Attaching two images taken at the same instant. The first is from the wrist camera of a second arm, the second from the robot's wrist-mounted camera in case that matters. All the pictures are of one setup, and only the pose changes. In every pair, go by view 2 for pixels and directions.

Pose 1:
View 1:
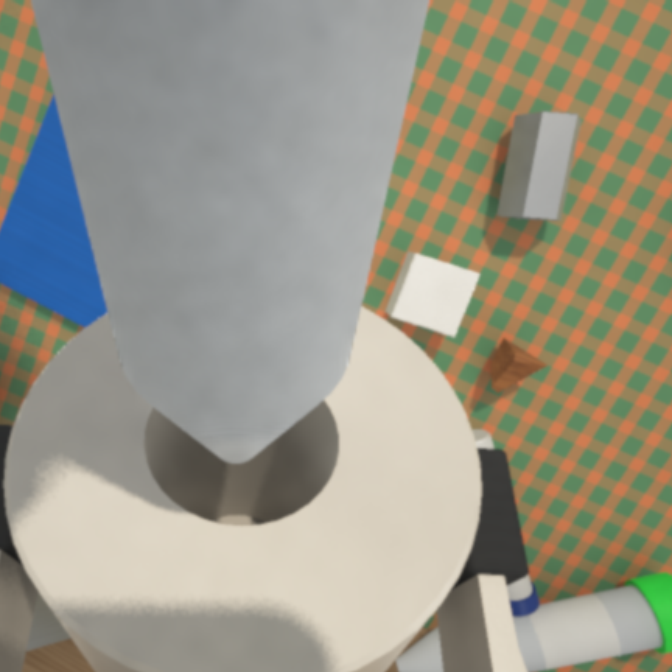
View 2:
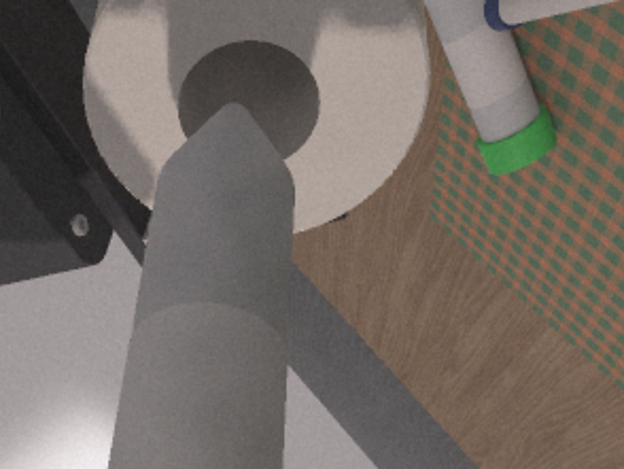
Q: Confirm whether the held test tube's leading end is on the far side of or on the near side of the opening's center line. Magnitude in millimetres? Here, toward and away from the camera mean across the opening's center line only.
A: far side, 1 mm

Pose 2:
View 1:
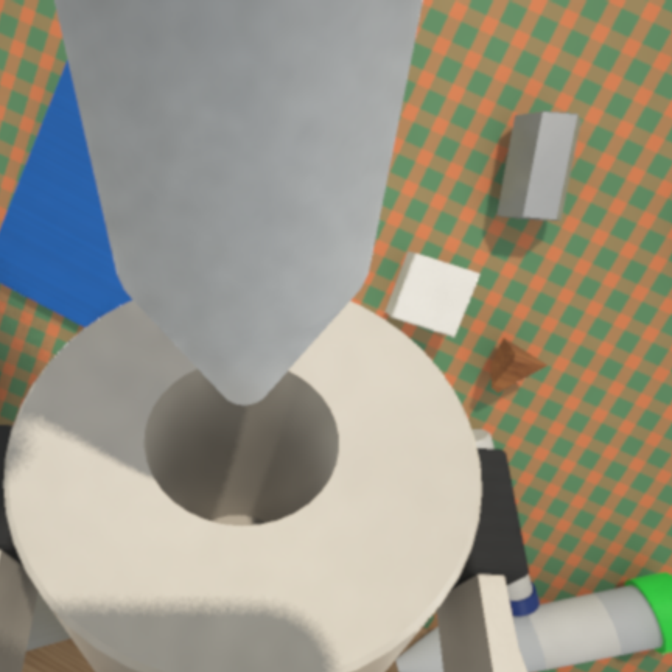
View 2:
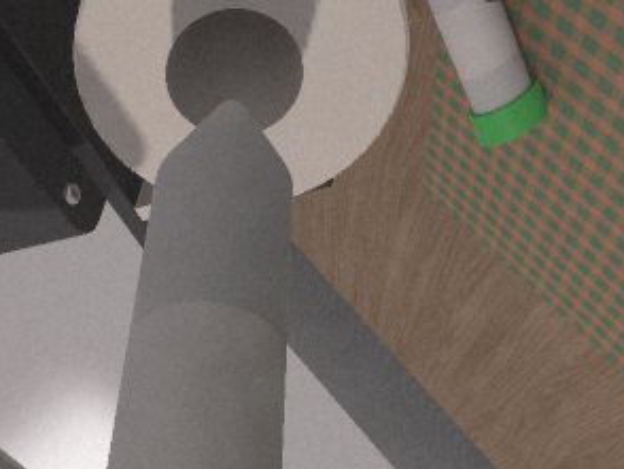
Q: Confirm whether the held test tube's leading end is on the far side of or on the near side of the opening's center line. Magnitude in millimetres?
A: 0 mm

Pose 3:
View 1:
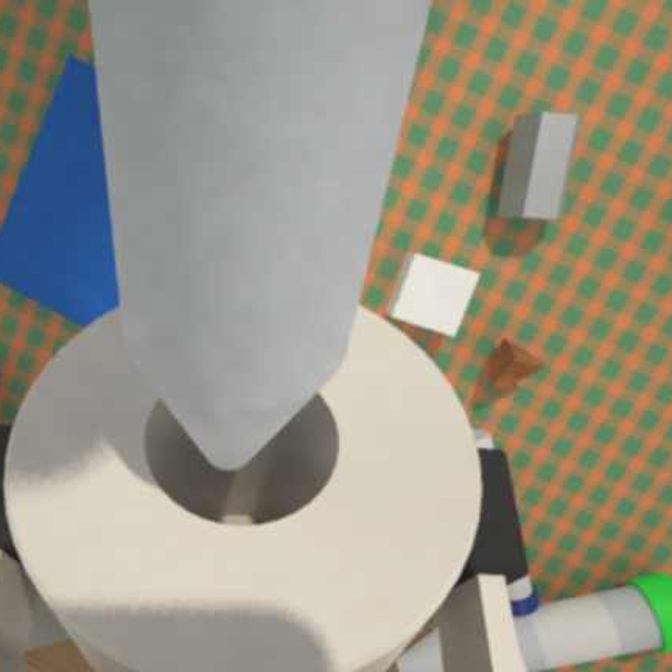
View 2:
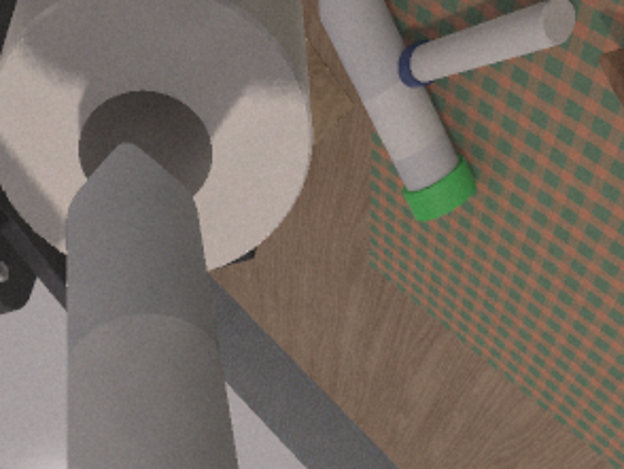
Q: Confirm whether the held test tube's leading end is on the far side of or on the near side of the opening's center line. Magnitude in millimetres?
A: 0 mm

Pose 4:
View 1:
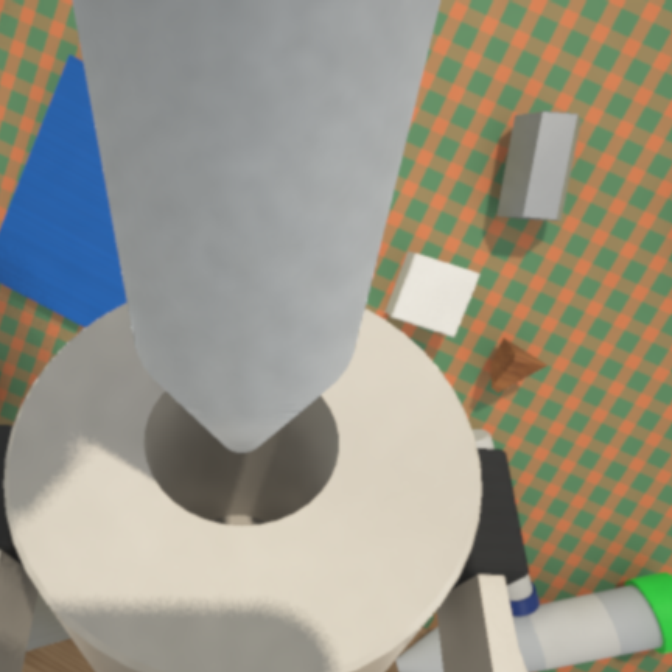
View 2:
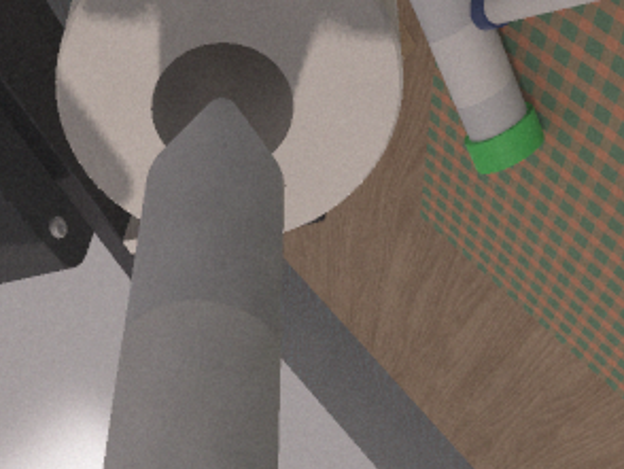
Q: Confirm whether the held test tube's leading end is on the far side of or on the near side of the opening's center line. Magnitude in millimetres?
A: 0 mm

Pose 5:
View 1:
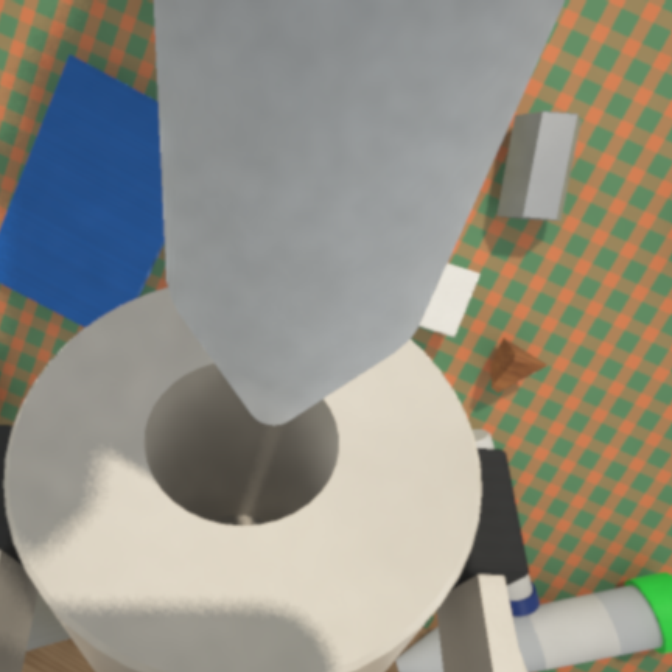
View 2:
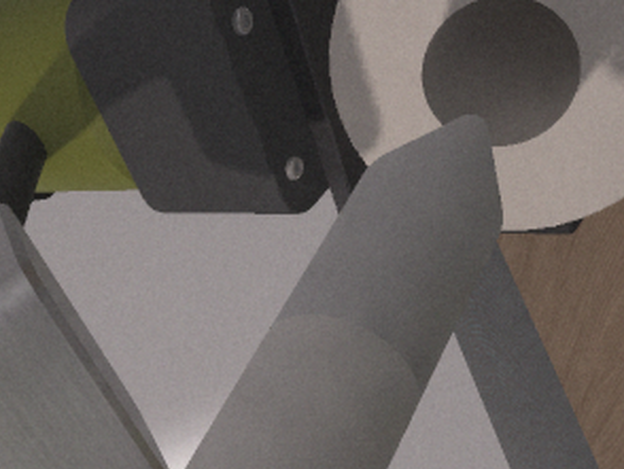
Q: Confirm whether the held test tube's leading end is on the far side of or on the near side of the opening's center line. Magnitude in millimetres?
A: far side, 4 mm

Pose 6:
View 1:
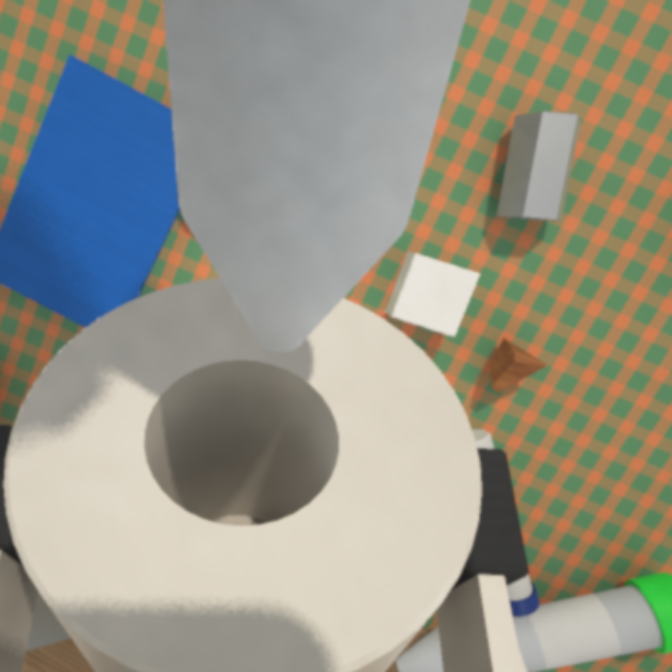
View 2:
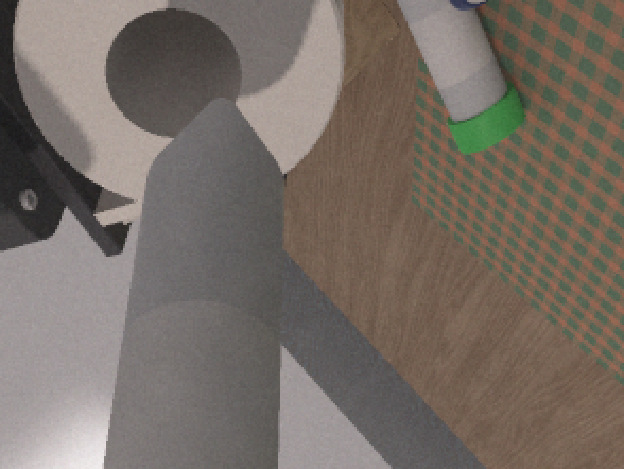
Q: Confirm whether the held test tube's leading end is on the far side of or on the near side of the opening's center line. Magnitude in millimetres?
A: near side, 1 mm
